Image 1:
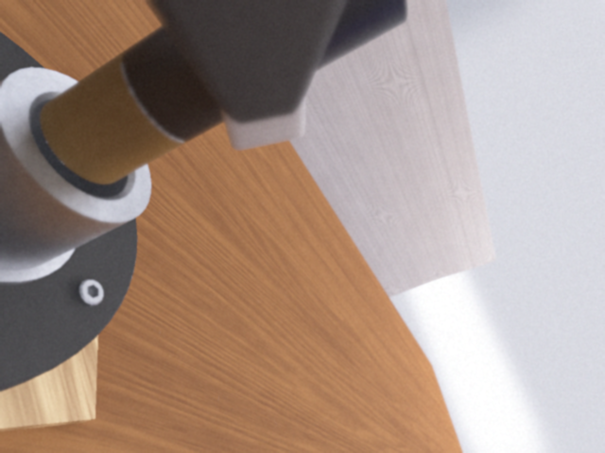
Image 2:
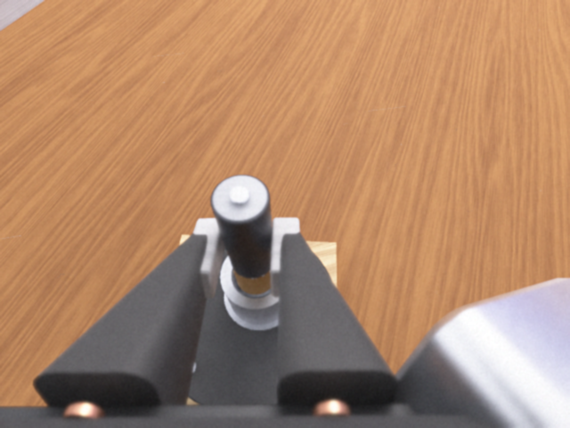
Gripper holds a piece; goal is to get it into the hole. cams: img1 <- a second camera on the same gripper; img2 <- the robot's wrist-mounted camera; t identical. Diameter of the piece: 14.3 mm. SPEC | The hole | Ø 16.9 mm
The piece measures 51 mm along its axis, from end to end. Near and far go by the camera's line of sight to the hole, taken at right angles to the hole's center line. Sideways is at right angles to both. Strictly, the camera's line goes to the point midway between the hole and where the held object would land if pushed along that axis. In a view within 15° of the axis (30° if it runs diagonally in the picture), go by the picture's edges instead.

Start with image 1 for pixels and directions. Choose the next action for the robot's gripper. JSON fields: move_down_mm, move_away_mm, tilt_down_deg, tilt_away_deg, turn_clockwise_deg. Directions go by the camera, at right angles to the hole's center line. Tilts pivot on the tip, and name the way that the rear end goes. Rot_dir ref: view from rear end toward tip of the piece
{"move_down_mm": 0.8, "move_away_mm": 0.6, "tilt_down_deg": 0, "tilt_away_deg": 0, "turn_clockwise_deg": 0}
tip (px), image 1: (84, 143)
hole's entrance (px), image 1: (89, 146)
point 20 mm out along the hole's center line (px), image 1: (190, 86)
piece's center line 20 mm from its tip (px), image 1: (186, 81)
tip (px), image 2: (256, 275)
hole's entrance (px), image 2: (256, 273)
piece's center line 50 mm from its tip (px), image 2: (240, 197)
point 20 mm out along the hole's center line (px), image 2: (251, 249)
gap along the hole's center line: 0.2 mm
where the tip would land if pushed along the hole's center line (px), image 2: (256, 276)
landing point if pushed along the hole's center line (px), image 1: (83, 143)
